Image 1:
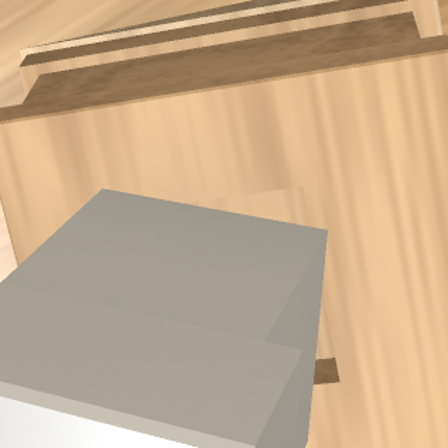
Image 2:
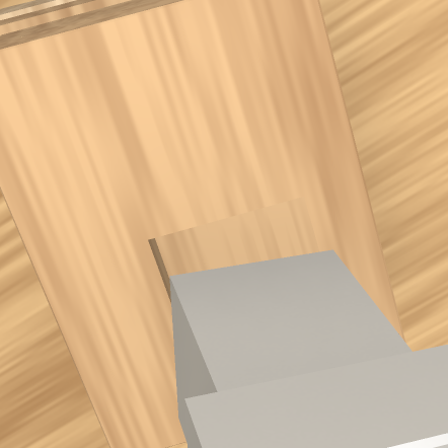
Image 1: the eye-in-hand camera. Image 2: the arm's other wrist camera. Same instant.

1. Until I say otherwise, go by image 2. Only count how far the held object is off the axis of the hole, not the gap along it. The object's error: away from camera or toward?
Away from the camera.
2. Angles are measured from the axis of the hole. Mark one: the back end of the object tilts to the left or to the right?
right
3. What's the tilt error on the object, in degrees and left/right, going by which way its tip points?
13° left
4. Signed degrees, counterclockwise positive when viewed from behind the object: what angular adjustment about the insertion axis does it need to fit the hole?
+14
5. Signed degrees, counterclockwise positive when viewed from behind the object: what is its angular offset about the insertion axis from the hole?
-14
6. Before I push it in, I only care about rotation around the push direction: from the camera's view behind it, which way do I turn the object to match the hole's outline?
Counterclockwise
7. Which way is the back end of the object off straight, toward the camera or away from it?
Away from the camera, by 3°.
